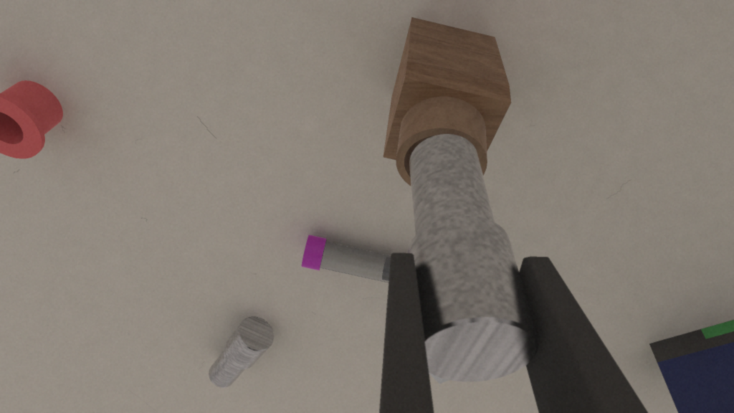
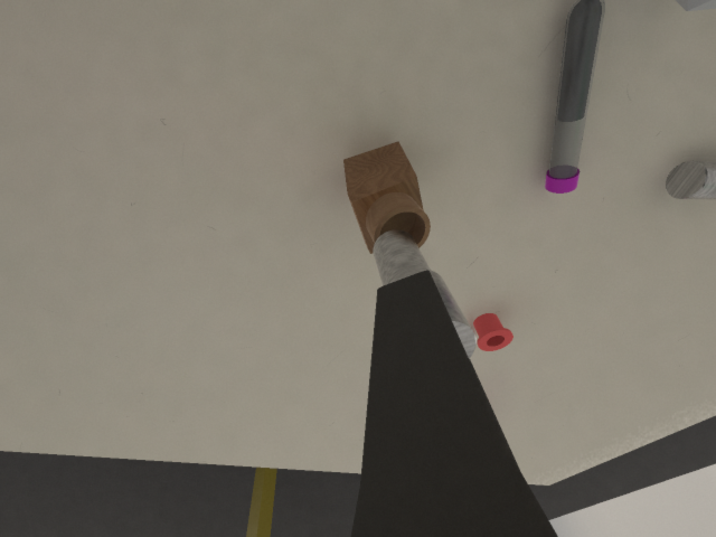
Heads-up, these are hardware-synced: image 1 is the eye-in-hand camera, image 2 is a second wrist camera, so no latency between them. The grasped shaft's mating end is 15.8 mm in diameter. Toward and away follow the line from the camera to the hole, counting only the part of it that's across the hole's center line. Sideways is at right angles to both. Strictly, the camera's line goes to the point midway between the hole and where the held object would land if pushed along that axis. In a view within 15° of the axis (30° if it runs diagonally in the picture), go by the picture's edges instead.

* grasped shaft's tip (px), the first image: (443, 162)
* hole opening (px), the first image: (440, 163)
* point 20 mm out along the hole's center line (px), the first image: (437, 225)
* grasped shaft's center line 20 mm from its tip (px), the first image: (453, 223)
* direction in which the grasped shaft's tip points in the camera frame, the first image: [0.01, -0.69, 0.72]
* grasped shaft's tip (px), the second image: (394, 248)
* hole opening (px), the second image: (402, 233)
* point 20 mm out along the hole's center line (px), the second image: (423, 264)
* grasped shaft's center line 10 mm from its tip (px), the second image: (400, 263)
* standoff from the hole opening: 5.5 mm
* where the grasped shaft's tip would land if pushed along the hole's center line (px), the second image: (389, 240)
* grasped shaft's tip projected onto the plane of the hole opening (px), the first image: (444, 146)
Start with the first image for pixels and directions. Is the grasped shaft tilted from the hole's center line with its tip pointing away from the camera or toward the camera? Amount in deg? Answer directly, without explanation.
4° away
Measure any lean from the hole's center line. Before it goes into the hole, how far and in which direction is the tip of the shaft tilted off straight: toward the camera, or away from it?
4° away from the camera
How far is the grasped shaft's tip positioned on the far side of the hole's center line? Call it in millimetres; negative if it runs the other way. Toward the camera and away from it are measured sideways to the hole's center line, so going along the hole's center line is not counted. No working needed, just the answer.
-5.6
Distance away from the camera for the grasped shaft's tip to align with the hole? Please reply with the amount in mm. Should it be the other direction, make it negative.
+5.6
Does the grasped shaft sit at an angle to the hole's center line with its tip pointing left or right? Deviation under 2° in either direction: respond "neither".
left
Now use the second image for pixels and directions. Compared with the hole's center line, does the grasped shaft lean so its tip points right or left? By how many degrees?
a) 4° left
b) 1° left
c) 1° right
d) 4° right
d
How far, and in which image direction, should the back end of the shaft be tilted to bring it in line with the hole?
4° to the right
